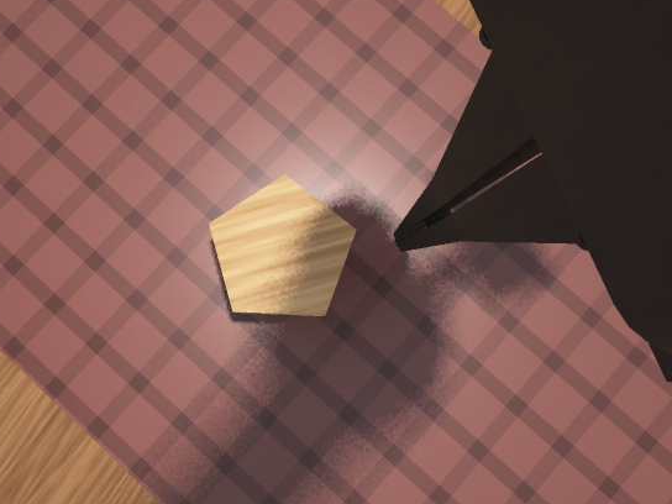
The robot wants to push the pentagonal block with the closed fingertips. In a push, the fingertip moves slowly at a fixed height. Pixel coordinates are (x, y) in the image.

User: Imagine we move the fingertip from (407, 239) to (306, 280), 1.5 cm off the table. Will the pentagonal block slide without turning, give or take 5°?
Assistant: No.
